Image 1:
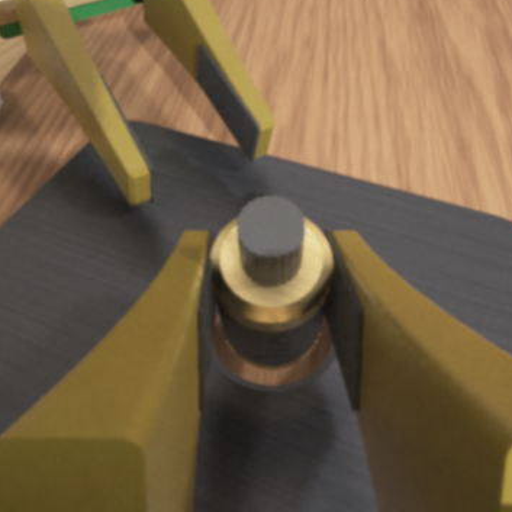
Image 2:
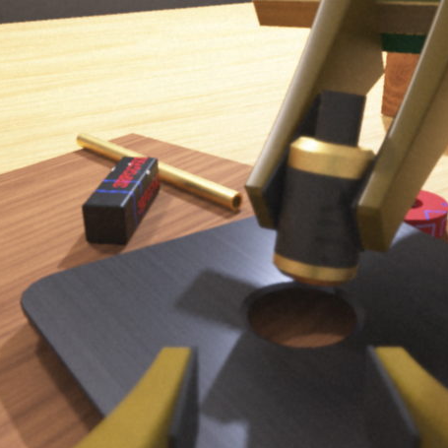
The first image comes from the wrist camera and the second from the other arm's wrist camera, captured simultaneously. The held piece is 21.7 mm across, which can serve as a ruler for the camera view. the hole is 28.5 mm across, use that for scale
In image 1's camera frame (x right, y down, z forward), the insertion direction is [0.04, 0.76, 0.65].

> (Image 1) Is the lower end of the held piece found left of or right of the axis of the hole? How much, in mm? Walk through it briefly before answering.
Lower end at [271, 321], hole at [272, 327]
Gap along the axis ≈ 8.7 mm
Pushed straight in, it lands at [271, 344]
Its miss has a component of 1.0 px left
Scale that way ≈ 4.31 px/mm
Offset = 1.0 / 4.31 = 0.2 mm
Answer: Left, 0.2 mm
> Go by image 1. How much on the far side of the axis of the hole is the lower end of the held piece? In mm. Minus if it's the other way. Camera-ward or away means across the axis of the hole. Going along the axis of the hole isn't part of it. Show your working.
Image 1: lower end at [271, 321], hole at [272, 327]
Image 2: lower end at [312, 275], hole at [301, 311]
Let g be the gap along the axis, d the offset away from image 1's camera, and s the offset to the right in image 1
s ≈ -0.2 mm
In image 1 it looks 1.1 mm out along the axis: 0.57 g + 0.82 d = 1.1
In image 2 it looks 9.6 mm out along the axis: 0.84 g - 0.48 d + 0.24 s = 9.6
Solving: g = 8.8 mm, d = -4.8 mm
Answer: -4.8
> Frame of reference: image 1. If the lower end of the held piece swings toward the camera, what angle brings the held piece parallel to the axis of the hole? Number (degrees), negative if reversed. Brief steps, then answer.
If it were straight, the held piece would be seen about 35° from end-on
It's seen about 19° from end-on
Its top leans 35 - 19 = 16° toward the camera, so its lower end points away from the camera
Answer: 16
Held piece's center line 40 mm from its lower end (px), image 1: [270, 241]
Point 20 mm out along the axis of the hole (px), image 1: [271, 272]
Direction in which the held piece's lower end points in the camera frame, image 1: [0.04, 0.55, 0.83]
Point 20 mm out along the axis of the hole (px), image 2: [305, 242]
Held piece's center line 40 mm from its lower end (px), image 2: [340, 117]
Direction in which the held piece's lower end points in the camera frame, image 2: [-0.15, 0.95, 0.26]
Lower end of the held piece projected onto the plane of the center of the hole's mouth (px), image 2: [310, 304]
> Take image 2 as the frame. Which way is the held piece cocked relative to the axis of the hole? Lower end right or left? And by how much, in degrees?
Left, 7°
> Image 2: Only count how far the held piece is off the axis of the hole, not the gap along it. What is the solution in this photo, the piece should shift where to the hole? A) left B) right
A
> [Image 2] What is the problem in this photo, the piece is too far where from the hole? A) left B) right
B
